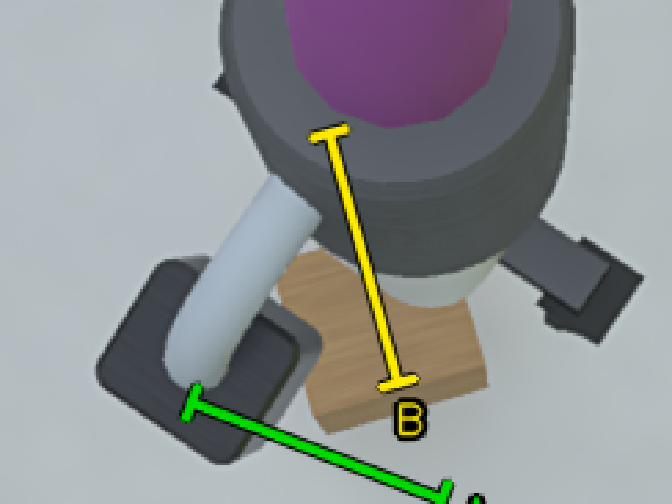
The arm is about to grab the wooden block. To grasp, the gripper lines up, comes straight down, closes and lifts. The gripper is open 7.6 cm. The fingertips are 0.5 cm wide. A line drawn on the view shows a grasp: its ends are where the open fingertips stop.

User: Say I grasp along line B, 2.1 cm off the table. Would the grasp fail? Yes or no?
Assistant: Yes
